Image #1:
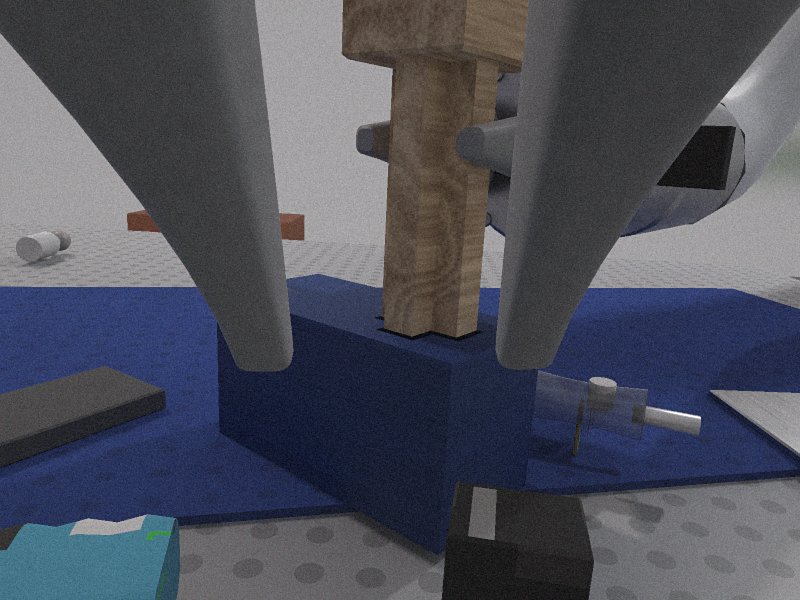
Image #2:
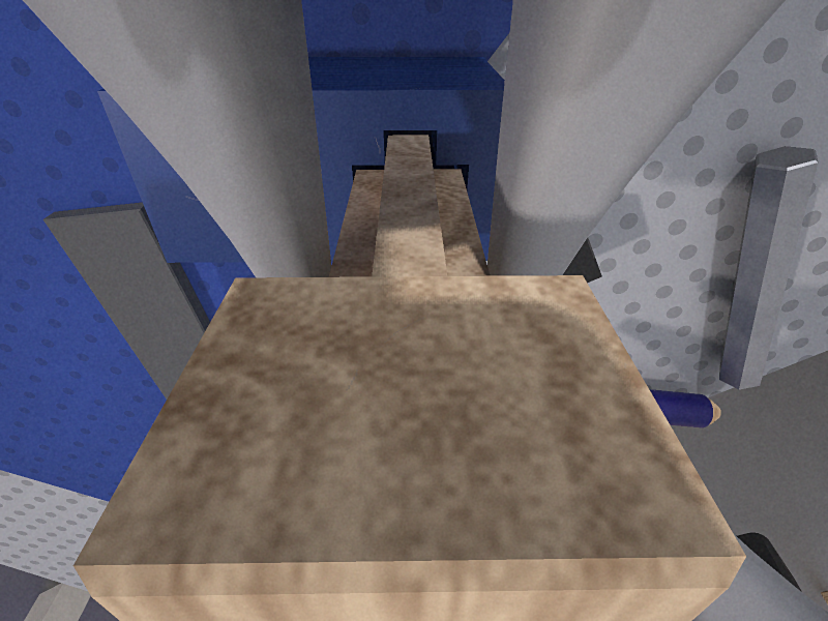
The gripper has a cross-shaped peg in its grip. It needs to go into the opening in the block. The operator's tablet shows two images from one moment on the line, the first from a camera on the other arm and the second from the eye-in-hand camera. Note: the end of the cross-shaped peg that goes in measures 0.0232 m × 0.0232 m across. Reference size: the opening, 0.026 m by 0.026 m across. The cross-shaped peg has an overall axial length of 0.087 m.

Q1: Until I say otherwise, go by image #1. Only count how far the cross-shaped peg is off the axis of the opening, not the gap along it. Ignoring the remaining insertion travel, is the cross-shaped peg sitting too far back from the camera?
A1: Yes.

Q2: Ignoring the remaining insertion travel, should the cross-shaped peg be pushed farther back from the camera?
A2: No.

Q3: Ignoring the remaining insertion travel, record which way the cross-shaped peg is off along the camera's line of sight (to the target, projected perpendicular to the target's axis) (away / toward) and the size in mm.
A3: Away, 1 mm
